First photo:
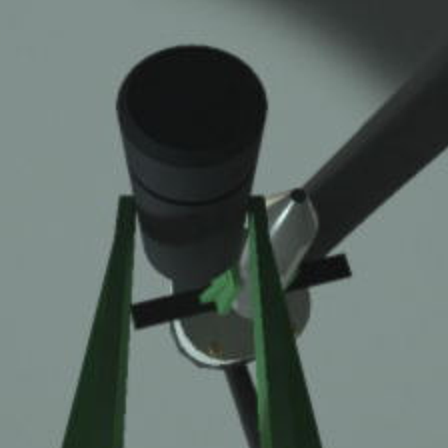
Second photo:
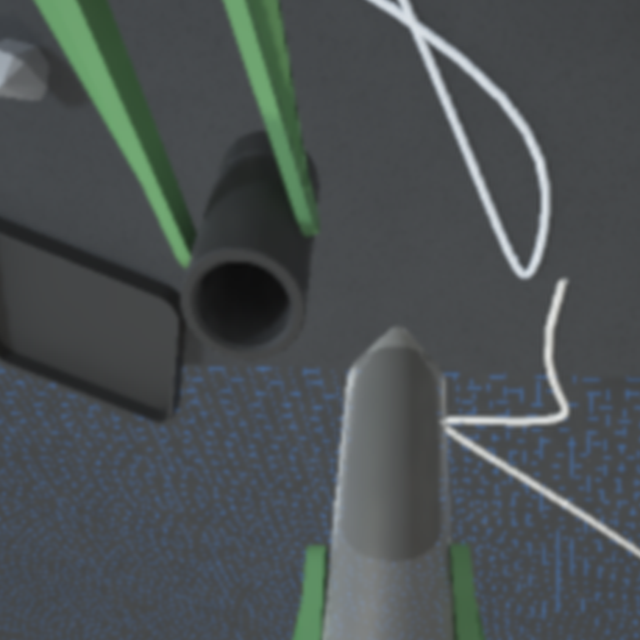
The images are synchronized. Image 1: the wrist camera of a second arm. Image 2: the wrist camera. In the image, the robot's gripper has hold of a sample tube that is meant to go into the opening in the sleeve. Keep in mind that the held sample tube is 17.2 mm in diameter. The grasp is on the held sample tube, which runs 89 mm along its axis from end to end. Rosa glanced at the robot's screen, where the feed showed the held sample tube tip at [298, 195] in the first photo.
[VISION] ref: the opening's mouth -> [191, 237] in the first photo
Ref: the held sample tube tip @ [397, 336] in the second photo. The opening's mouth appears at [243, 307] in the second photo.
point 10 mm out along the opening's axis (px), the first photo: [191, 253]
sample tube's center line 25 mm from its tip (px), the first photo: [280, 233]
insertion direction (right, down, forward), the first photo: [0.00, -0.46, -0.89]
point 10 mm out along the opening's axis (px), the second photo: [236, 337]
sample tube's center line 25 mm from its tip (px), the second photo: [394, 421]
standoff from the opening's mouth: 2.2 mm
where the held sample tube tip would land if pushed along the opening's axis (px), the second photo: [397, 330]
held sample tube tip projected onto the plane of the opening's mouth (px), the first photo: [300, 191]
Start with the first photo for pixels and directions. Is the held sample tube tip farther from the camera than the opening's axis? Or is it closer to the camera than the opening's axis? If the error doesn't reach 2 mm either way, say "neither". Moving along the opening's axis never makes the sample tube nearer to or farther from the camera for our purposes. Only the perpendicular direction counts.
farther
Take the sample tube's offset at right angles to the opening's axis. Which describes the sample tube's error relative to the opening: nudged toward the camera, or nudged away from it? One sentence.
It's nudged away from the camera.
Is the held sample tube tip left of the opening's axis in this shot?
no
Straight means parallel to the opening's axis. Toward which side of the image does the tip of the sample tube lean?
Right
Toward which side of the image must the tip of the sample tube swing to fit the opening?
Left
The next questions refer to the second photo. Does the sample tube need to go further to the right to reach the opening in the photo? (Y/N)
N
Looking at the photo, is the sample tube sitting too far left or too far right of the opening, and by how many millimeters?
Too far right, 29.4 mm
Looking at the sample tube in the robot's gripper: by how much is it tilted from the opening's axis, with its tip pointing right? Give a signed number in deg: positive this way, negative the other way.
2
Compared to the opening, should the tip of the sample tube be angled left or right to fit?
Left.
